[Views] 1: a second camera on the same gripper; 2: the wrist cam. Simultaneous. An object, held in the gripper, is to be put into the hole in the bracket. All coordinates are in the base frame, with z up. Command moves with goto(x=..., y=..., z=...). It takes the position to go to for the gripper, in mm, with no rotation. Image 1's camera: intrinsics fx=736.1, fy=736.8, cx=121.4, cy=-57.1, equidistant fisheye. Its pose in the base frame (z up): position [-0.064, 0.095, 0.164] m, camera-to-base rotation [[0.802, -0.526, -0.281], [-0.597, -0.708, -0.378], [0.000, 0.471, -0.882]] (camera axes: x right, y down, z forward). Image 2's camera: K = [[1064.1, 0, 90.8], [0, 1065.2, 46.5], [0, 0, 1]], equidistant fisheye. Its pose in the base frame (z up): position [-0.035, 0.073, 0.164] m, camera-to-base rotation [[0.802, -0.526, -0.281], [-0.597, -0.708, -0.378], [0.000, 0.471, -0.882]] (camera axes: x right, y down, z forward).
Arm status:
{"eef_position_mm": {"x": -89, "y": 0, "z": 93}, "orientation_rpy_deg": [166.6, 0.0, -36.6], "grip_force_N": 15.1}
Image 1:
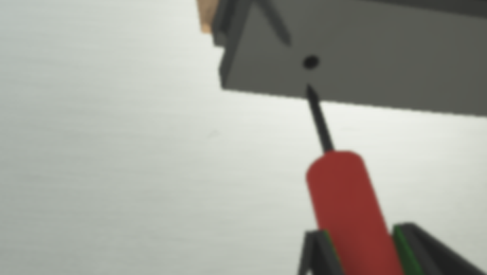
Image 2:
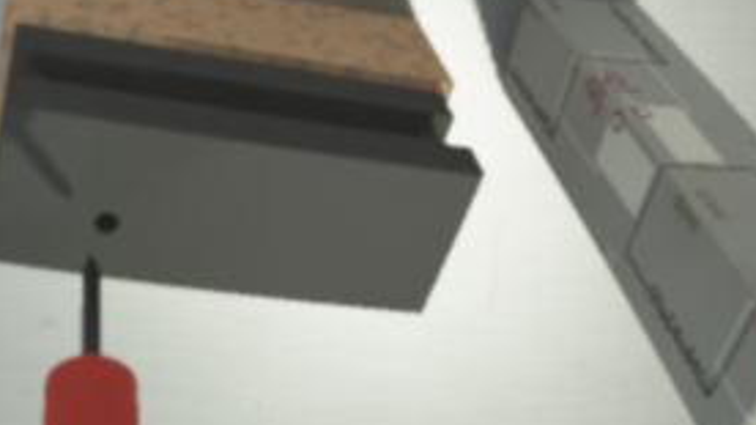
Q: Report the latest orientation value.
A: [166.6, 0.0, -36.6]
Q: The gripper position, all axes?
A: {"x": -89, "y": 0, "z": 93}
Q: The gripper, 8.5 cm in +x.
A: goto(x=-4, y=0, z=93)
